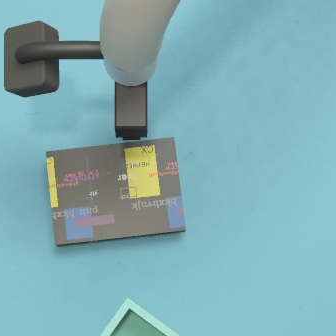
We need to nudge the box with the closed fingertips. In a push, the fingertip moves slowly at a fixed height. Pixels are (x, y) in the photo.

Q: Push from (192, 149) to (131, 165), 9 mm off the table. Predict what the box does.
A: It slides, and turns counterclockwise by about 10° (seen from above).

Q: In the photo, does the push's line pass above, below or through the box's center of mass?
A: Above it

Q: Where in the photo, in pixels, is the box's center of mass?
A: (115, 191)

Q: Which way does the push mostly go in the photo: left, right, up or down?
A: left
